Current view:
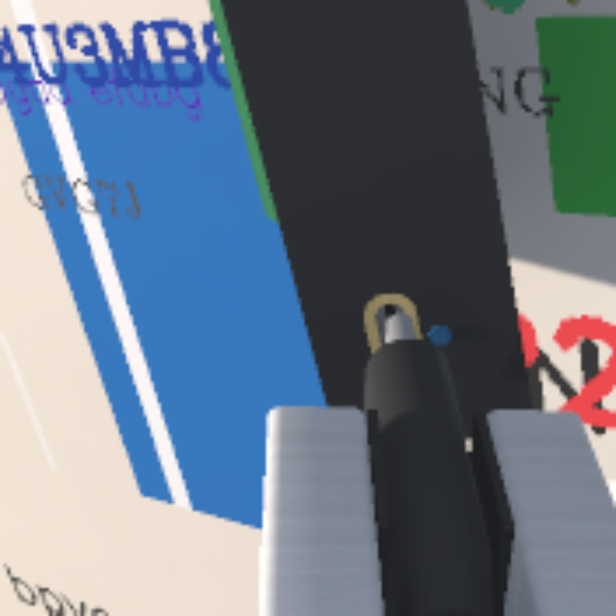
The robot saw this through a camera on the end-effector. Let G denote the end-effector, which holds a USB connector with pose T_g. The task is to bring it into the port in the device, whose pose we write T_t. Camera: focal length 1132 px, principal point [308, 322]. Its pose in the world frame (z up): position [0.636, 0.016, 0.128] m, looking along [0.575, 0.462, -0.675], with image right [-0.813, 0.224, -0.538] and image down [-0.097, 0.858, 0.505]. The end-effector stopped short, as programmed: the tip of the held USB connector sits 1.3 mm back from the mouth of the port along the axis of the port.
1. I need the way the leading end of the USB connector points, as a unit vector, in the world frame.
[0.56, -0.04, -0.83]

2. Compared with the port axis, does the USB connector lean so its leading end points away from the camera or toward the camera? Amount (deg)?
Toward, 2°

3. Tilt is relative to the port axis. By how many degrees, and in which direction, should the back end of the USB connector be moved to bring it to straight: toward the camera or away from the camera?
2°, toward the camera

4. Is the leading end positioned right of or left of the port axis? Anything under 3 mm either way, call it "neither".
neither

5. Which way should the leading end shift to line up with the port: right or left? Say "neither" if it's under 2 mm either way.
neither

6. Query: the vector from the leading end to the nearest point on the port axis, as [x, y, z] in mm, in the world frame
[0.1, -0.1, 0.0]

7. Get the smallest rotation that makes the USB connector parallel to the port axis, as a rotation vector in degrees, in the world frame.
[2, 0, 1]

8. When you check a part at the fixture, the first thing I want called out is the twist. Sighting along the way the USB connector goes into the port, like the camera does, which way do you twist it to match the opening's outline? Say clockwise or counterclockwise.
counterclockwise

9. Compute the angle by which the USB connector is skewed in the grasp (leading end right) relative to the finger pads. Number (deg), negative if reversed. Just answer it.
-1

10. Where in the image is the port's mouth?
[395, 342]

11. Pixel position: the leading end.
[397, 350]

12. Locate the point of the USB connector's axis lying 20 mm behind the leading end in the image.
[419, 484]

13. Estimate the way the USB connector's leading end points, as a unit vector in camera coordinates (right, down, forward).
[-0.02, -0.51, 0.86]

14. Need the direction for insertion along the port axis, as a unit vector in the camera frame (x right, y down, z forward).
[0.00, -0.47, 0.88]

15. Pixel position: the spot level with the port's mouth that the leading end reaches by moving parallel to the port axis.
[396, 343]

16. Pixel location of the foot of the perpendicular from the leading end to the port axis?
[396, 349]

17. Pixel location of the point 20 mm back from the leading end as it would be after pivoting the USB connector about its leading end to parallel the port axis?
[416, 476]
